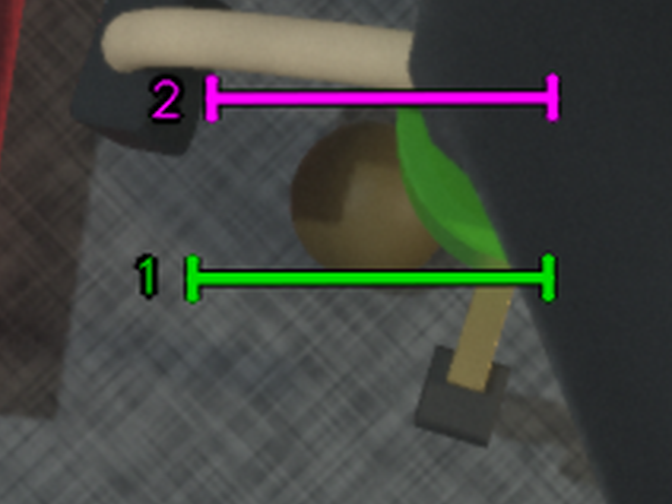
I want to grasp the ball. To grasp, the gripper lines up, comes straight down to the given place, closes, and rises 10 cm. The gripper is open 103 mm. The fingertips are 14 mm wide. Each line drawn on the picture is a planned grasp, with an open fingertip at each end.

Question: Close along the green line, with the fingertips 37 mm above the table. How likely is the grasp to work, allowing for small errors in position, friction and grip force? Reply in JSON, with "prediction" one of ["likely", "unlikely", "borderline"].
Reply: {"prediction": "unlikely"}
